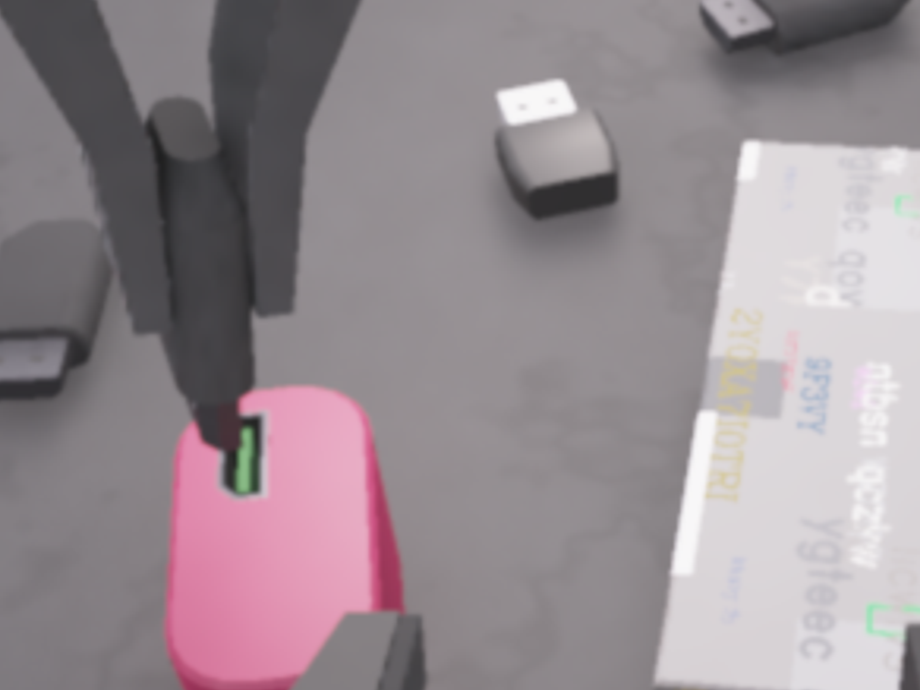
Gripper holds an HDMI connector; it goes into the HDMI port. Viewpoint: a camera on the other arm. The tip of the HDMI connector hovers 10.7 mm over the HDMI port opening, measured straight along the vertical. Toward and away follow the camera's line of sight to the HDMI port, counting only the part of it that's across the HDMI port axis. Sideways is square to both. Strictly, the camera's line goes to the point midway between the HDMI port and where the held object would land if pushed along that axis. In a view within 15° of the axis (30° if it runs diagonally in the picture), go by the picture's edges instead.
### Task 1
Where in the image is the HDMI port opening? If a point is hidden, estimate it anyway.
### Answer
(242, 455)
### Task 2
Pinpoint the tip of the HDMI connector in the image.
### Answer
(210, 414)
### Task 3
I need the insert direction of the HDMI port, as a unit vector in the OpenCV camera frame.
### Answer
[0.04, 0.62, 0.79]
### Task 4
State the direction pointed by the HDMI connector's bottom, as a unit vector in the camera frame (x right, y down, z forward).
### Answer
[-0.13, 0.64, 0.76]
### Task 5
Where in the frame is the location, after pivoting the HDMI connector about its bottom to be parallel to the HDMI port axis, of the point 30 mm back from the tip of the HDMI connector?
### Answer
(140, 200)
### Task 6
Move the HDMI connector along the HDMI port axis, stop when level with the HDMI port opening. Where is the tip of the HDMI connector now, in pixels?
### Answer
(231, 477)
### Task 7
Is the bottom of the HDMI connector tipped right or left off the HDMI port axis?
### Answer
Left
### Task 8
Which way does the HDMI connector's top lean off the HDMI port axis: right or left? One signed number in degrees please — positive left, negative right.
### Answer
-10
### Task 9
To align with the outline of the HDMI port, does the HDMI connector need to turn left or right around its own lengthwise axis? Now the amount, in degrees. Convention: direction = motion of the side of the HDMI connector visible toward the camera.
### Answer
Left, 15°
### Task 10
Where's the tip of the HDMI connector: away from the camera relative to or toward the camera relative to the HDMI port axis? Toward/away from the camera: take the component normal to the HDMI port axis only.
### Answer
Toward
